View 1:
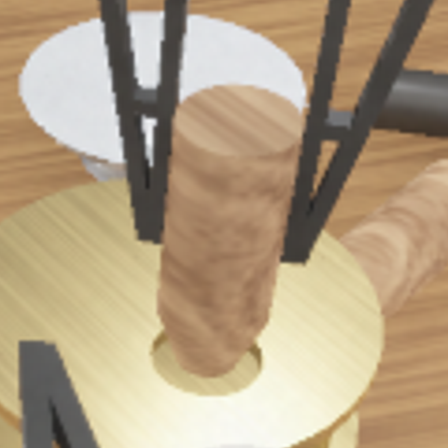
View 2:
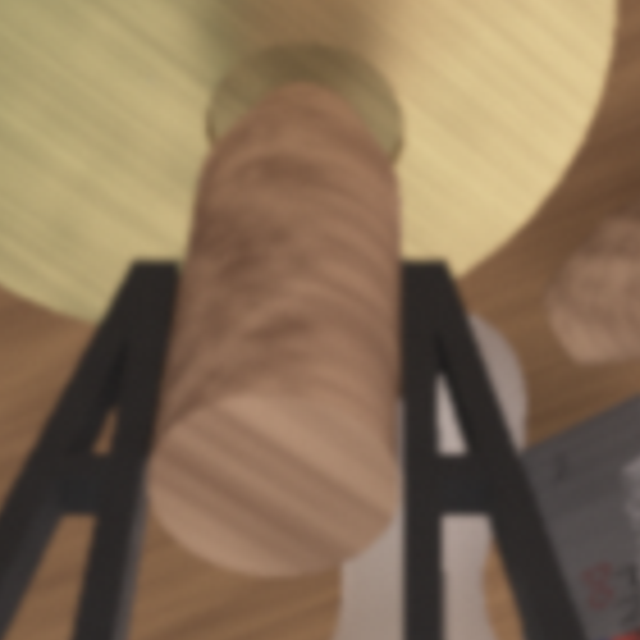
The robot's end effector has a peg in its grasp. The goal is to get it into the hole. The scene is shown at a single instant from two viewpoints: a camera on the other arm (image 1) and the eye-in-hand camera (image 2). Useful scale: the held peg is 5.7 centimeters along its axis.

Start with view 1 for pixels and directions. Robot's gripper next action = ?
It's lined up and straight, so guide it straight in.
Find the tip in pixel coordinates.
[206, 355]
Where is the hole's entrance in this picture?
[206, 356]
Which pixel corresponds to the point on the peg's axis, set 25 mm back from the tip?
[219, 261]
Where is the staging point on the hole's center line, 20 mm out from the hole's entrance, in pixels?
[217, 282]
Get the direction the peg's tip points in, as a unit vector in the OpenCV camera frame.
[0.04, 0.71, 0.71]
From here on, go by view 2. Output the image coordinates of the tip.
[304, 129]
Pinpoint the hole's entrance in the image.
[305, 129]
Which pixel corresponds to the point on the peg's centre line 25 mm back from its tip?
[293, 264]
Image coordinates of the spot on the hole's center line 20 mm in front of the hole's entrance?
[297, 235]
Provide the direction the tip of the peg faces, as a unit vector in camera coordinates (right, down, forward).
[0.00, -0.61, 0.79]
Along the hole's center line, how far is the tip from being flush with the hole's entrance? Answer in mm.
0.2 mm
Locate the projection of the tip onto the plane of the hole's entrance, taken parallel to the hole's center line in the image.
[304, 129]
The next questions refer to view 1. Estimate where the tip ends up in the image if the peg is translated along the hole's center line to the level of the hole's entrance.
[206, 356]
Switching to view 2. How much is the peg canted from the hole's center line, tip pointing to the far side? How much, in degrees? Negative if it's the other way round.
0
